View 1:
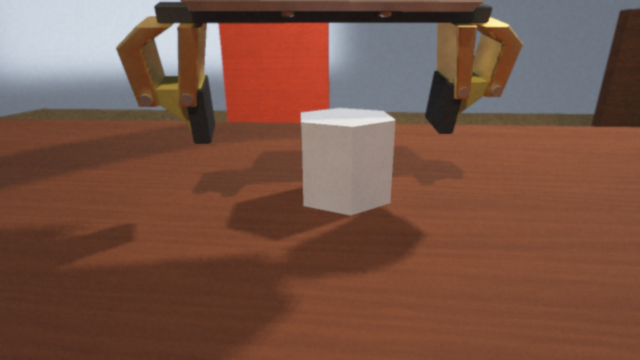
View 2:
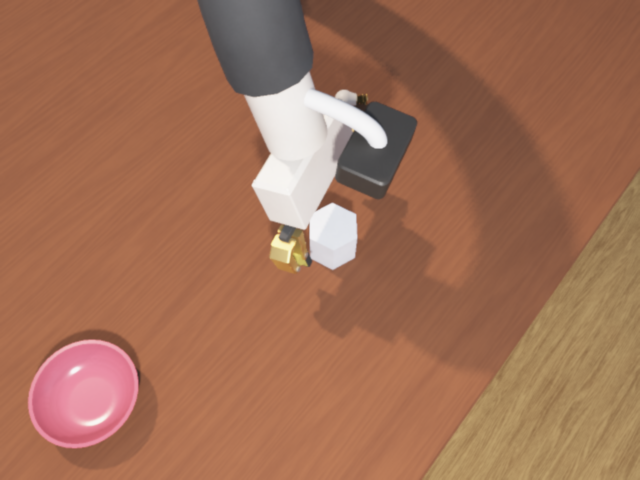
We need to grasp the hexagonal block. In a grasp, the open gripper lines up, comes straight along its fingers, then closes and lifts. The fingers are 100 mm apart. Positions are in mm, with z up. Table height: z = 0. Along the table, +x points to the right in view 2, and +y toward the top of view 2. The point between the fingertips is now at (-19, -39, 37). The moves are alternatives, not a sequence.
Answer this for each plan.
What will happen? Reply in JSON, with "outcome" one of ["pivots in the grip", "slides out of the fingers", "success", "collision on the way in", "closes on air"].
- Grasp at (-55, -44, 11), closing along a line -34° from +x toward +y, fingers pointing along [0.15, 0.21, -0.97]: {"outcome": "collision on the way in"}
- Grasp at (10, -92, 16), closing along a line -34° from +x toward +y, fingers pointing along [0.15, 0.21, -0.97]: {"outcome": "collision on the way in"}
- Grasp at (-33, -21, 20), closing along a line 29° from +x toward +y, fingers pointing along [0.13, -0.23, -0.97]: {"outcome": "closes on air"}
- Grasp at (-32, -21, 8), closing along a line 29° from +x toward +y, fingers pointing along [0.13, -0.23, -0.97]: {"outcome": "closes on air"}
